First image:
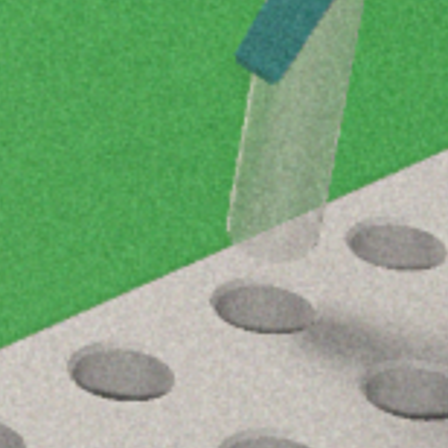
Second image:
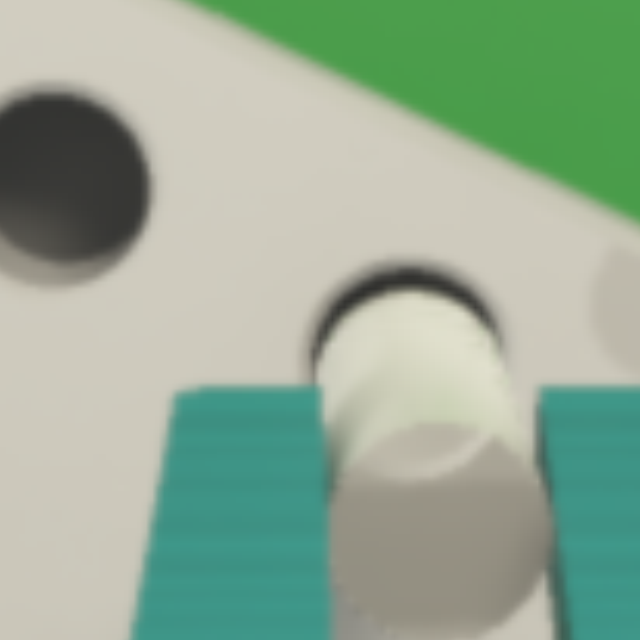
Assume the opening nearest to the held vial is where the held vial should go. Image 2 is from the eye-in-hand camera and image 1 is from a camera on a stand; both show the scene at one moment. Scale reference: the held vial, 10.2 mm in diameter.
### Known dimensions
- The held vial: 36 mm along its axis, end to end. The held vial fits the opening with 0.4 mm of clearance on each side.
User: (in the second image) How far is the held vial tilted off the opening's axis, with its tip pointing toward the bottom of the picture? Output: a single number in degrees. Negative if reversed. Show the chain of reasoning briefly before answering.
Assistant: Tip at (409, 383)
30 mm back along its center line: (433, 503)
If it were straight, that would be at (436, 461)
The difference has a component of 42.0 px toward the bottom of the picture
At about 21.33 px/mm, that's 42.0 / 21.33 = 2.0 mm
Its back end leans asin(2.0 / 30) = 4° that way, so its tip points toward the top of the picture
Answer: -4
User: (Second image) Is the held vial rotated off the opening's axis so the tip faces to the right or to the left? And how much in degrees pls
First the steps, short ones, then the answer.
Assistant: Tip at (409, 383)
30 mm back along its center line: (433, 503)
If it were straight, that would be at (436, 461)
The difference has a component of 2.4 px to the left
At about 21.39 px/mm, that's 2.4 / 21.39 = 0.1 mm
Its back end leans asin(0.1 / 30) = 0° that way
Answer: 0°
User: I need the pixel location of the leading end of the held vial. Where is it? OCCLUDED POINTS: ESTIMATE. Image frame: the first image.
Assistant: (271, 239)
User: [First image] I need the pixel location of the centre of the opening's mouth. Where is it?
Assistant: (266, 305)
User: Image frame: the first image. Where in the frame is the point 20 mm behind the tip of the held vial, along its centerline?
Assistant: (300, 80)
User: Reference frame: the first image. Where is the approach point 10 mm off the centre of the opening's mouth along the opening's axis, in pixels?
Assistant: (274, 226)
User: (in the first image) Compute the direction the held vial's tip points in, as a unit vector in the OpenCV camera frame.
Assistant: [-0.11, 0.84, 0.53]
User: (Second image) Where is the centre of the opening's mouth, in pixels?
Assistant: (409, 367)
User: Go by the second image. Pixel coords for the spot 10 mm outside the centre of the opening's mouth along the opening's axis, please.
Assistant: (416, 389)
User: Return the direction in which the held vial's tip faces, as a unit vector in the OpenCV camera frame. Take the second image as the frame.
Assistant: [0.00, -0.09, 1.00]
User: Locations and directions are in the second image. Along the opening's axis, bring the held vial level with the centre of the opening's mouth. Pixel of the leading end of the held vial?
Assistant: (403, 365)
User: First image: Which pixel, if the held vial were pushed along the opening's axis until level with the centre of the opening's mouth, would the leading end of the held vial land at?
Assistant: (264, 306)
